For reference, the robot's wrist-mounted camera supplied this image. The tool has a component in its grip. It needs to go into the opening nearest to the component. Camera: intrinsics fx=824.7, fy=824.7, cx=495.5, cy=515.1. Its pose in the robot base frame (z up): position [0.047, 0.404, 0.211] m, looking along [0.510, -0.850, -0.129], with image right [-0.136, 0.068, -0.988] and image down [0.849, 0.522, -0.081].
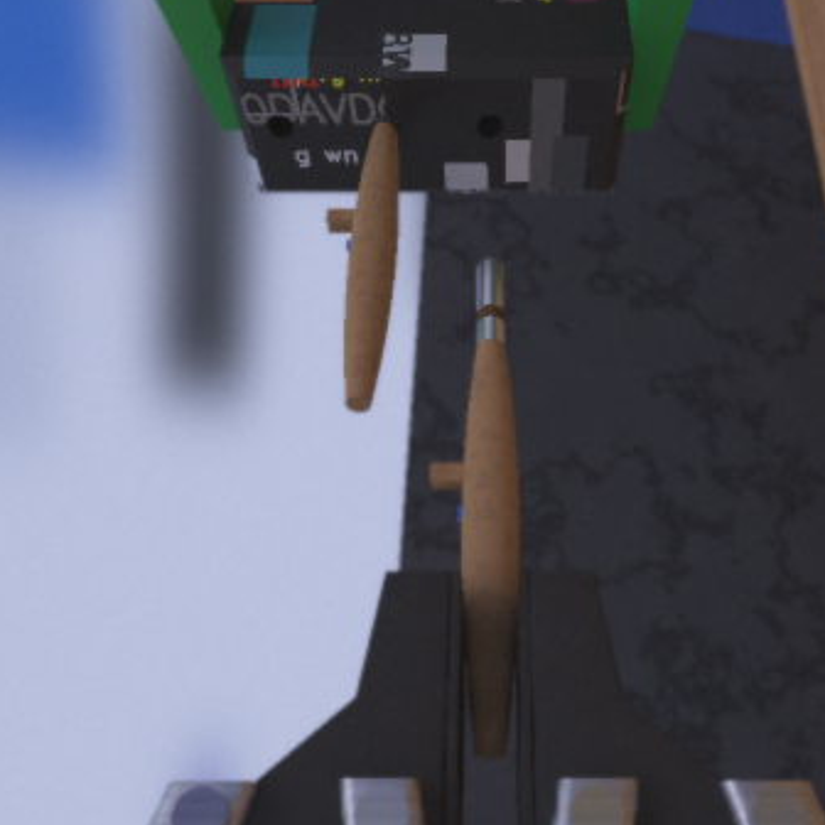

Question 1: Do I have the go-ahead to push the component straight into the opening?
Yes. It's lined up and straight, so slide it straight in.

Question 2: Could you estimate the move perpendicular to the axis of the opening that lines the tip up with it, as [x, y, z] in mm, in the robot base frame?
[0.0, 0.0, 0.1]

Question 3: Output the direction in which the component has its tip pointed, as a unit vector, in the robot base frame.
[-0.50, -0.87, 0.01]

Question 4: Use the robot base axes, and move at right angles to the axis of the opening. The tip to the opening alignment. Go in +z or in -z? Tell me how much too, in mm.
0 mm
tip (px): (490, 267)
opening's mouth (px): (490, 126)
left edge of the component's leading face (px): (478, 267)
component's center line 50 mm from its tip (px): (490, 602)
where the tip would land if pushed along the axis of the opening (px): (491, 126)
